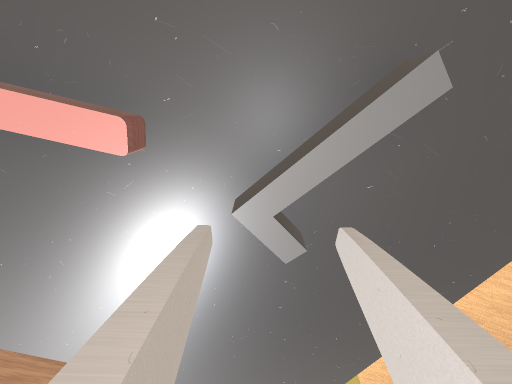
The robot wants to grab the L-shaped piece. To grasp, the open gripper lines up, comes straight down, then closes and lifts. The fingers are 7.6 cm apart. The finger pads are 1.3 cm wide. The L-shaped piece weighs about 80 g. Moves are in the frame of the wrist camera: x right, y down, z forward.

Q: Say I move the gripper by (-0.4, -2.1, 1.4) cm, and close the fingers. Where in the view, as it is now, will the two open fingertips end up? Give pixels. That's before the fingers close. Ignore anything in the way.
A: (211, 198) and (322, 199)

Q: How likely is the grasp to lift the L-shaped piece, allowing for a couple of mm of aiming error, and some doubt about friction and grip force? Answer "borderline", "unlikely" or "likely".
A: borderline
